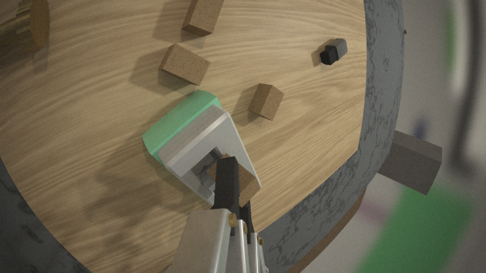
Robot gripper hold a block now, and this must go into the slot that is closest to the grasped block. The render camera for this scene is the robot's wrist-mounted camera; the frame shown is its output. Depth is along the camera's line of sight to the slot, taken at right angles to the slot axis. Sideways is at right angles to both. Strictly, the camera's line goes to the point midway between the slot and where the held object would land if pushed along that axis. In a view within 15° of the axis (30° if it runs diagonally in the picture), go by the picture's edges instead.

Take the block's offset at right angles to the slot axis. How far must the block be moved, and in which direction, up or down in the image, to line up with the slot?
4.1 mm down
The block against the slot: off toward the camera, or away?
away
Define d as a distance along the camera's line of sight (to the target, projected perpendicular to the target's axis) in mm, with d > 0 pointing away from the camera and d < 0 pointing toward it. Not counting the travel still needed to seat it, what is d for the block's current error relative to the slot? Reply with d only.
5.7
